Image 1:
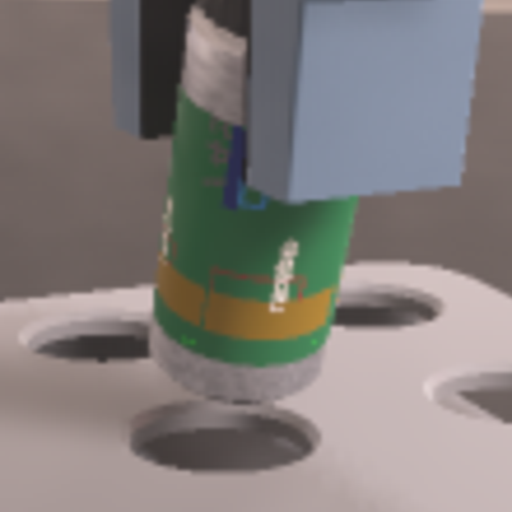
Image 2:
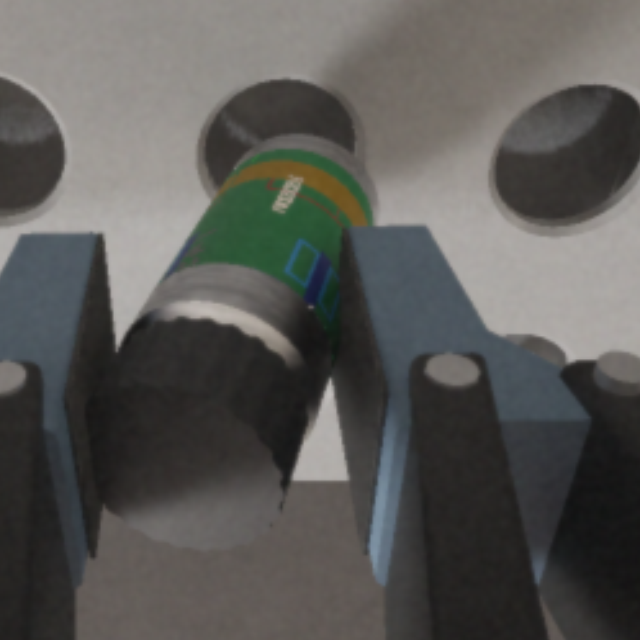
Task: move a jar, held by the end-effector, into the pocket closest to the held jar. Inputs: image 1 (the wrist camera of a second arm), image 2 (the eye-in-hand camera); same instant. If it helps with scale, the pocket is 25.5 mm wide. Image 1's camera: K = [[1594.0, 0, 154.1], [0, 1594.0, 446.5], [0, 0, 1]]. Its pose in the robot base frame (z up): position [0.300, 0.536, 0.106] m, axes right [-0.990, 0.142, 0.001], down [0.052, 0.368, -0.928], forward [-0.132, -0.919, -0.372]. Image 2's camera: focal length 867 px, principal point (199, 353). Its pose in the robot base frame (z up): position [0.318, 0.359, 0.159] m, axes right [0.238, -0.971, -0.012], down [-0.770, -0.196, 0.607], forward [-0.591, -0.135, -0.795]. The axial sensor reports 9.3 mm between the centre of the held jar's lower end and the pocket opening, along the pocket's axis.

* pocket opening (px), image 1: (220, 434)
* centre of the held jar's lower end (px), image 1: (233, 361)
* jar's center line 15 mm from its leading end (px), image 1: (249, 269)
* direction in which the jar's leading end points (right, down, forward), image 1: [-0.11, 0.79, 0.61]
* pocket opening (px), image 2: (281, 157)
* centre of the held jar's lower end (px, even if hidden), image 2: (303, 202)
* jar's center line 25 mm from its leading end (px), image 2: (265, 283)
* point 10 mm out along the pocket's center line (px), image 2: (285, 184)
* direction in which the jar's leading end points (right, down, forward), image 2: [0.30, -0.58, 0.76]
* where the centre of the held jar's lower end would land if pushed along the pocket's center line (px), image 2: (299, 176)
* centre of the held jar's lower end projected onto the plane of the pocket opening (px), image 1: (232, 423)

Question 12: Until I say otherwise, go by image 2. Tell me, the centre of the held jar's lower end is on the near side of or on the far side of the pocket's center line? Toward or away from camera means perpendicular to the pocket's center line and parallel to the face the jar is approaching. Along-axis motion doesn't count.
far side

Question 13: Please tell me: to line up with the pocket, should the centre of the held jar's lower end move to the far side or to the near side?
near side

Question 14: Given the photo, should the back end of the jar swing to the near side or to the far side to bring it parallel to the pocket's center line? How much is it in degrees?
3.9° to the far side

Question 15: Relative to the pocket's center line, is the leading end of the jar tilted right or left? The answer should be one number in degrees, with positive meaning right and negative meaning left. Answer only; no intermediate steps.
+16.5

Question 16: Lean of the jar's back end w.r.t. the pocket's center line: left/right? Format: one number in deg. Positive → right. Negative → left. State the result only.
-16.5

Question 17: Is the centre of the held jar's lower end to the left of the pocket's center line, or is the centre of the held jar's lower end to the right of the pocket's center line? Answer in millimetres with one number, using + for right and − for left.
+2.4

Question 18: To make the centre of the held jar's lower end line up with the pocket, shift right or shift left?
left
